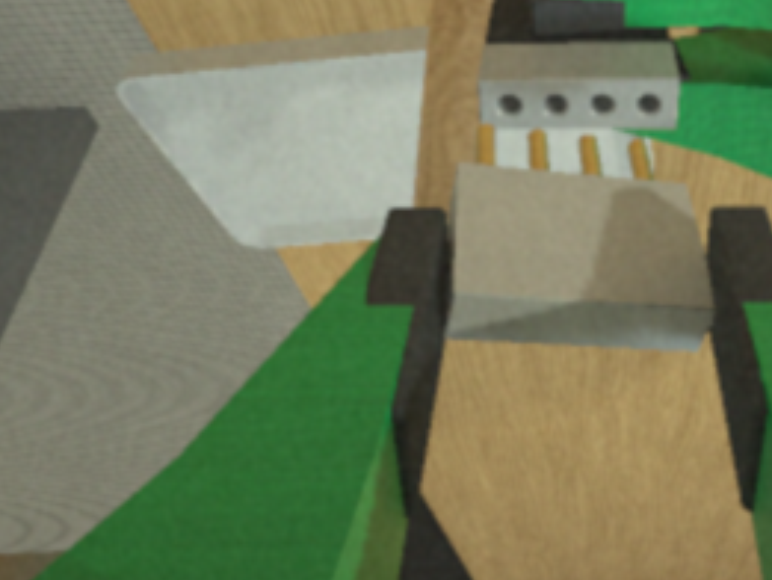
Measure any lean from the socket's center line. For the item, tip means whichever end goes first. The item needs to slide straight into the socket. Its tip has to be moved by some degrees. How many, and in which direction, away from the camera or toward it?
7 degrees, away from the camera.
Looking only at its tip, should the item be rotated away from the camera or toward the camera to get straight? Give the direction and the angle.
Away from the camera, 7°
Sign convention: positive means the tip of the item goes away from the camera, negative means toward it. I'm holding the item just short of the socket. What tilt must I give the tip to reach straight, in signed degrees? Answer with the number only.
7
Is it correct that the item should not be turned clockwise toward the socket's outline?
Yes
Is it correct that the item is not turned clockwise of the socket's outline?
No
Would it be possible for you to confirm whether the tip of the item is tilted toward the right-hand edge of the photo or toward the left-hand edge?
It is tilted toward the left-hand edge.
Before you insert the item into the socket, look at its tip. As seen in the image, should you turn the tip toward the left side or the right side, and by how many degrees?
The right side, 5 degrees
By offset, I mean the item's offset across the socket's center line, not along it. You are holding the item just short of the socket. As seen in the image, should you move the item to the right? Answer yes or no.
Yes
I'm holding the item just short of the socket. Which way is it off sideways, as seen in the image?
Left.
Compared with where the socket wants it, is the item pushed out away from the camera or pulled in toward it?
Pulled in
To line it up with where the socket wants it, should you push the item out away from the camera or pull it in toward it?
Push out
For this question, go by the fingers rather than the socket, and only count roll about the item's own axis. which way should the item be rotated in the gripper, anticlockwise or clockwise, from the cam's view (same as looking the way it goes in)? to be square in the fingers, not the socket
anticlockwise
